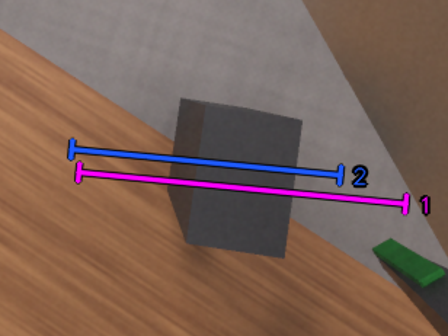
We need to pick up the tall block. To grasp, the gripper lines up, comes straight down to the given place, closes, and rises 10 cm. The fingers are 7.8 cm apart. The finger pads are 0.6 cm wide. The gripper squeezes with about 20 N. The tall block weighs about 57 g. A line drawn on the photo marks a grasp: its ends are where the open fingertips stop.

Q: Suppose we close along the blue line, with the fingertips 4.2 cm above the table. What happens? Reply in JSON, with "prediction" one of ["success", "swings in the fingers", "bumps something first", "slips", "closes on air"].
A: {"prediction": "success"}
